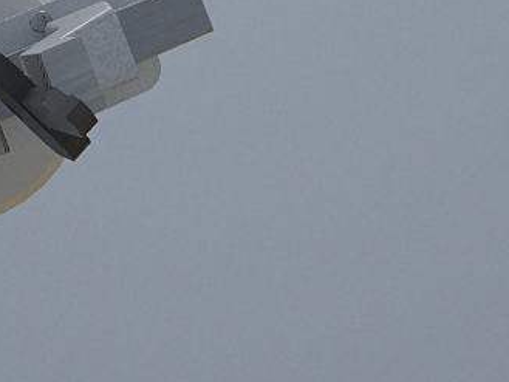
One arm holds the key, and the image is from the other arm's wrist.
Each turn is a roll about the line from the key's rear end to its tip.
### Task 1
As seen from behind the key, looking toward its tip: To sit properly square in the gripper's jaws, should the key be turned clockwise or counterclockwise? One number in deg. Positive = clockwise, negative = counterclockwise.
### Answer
-25

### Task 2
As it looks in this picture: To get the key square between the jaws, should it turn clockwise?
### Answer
Yes
